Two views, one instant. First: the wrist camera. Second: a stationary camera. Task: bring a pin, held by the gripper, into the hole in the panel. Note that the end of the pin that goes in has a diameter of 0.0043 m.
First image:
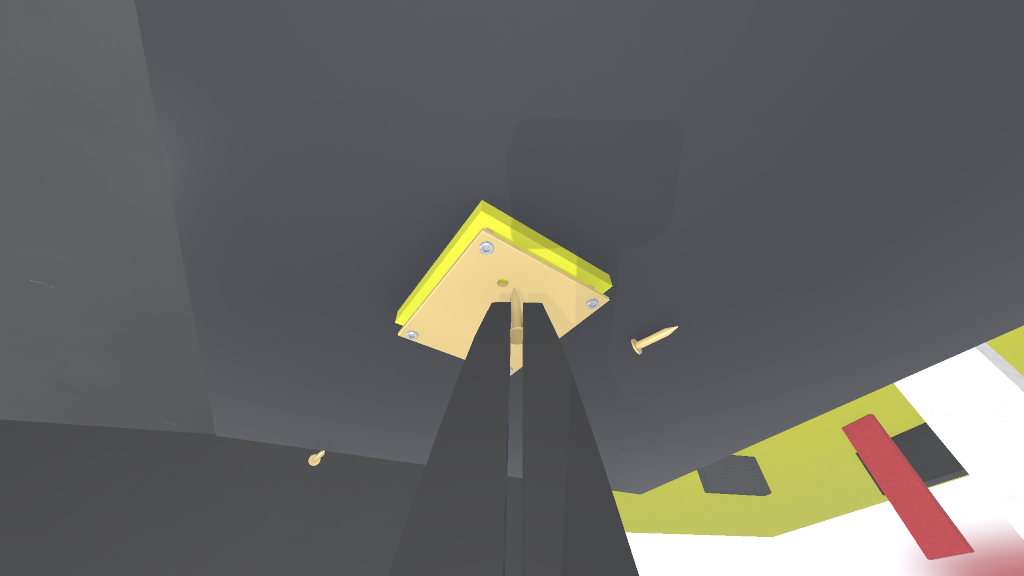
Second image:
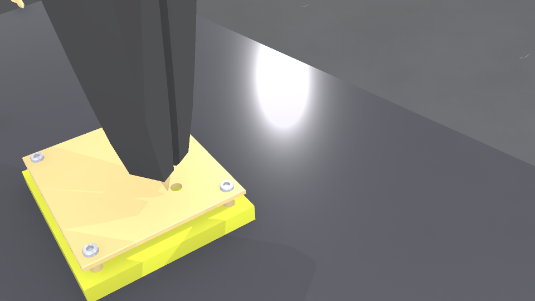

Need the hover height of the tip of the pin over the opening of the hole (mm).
2.2

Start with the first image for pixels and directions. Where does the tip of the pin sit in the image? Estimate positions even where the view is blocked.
(513, 288)

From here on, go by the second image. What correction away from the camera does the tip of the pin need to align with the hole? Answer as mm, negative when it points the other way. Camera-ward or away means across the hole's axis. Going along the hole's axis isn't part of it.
+3.2

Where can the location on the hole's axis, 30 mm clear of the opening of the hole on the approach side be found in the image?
(164, 127)

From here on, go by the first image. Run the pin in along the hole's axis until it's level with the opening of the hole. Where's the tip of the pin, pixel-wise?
(513, 284)

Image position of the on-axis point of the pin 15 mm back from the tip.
(516, 314)

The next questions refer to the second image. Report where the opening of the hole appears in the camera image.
(176, 187)

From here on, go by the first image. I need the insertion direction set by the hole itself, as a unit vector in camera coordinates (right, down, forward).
[-0.02, -0.71, 0.70]

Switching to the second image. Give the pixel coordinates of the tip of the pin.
(167, 189)

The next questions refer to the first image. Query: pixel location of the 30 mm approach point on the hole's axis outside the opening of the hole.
(503, 339)

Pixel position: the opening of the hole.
(502, 283)

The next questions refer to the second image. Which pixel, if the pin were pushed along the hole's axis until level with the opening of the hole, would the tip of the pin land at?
(168, 194)

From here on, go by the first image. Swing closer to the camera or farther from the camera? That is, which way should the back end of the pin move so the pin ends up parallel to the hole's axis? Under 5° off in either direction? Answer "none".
none

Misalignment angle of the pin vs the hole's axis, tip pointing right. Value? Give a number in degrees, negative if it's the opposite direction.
-2

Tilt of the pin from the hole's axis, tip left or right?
left
